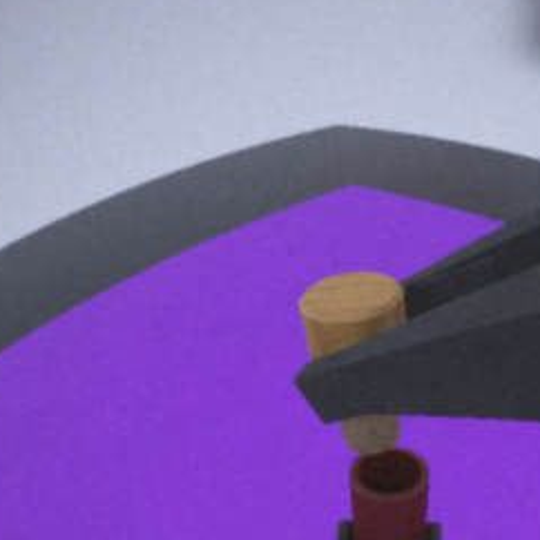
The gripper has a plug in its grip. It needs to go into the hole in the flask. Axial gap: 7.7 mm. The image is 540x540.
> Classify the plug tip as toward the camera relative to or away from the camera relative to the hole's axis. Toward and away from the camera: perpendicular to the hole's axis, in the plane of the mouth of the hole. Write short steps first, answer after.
Tip at (372, 434), hole at (389, 471)
Gap along the axis ≈ 7.7 mm
Pushed straight in, it lands at (373, 457)
Its miss has a component of 14.2 px away from the camera
Scale that way ≈ 2.61 px/mm
Offset = 14.2 / 2.61 = 5.4 mm
Final answer: Away

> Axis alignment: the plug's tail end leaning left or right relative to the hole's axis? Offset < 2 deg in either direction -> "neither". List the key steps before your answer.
Tip at (372, 434)
30 mm back along its center line: (356, 332)
If it were straight, that would be at (368, 328)
The difference has a component of 12.2 px left
At about 4.6 px/mm, that's 12.2 / 4.6 = 2.7 mm
Its tail end leans asin(2.7 / 30) = 5° that way, so its tip points right
Final answer: Left

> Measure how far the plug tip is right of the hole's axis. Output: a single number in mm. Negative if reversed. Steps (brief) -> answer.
Tip at (372, 434), hole at (389, 471)
Gap along the axis ≈ 7.7 mm
Pushed straight in, it lands at (373, 457)
Its miss has a component of 15.9 px left
Scale that way ≈ 3.89 px/mm
Offset = 15.9 / 3.89 = 4.1 mm
Final answer: -4.1

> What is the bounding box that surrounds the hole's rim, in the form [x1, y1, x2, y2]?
[356, 449, 421, 494]

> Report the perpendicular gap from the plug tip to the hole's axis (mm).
6.8 mm
